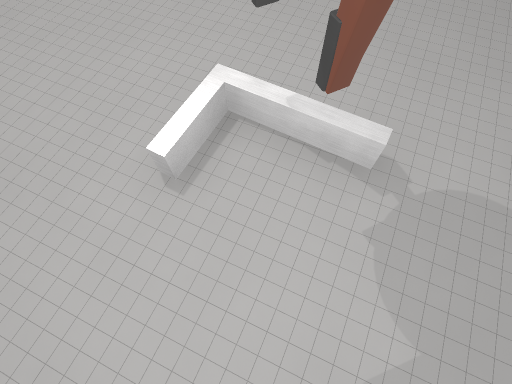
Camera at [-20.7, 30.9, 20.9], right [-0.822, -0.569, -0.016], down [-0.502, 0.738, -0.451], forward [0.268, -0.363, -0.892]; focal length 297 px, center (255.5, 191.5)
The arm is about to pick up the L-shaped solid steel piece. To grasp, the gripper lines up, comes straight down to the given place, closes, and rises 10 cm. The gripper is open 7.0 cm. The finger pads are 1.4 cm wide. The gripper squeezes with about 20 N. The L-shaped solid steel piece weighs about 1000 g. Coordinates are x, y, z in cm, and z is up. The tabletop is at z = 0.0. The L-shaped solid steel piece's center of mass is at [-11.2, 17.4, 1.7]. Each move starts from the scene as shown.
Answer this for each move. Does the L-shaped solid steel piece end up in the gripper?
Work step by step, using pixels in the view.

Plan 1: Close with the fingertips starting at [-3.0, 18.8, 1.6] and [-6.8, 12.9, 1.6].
Open fingertips: [172, 89] and [245, 67]
Their height above the table: 1.6 cm
Way in: clear.
The fingers overlap it by 1.7 cm from their tips.
They only catch its edge, so the first finger pushes it aside.
Answer: No.

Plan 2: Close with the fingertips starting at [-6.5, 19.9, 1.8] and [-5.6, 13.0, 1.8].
Open fingertips: [194, 113] and [235, 61]
Their height above the table: 1.8 cm
Way in: a finger hits the L-shaped solid steel piece at [193, 110].
Answer: No.

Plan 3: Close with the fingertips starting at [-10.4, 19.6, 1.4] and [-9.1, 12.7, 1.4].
Open fingertips: [234, 135] and [267, 78]
Their height above the table: 1.4 cm
Way in: clear.
The fingers overlap it by 1.9 cm from their tips.
Width at the pads: 1.6 cm
Once gripped, the pads press on it head-on.
Weight: about 1000 g
Center of mass: [257, 119], 2.2 cm horizontally from the middle of where it's gripped
The pads can hold that.
Answer: Yes.
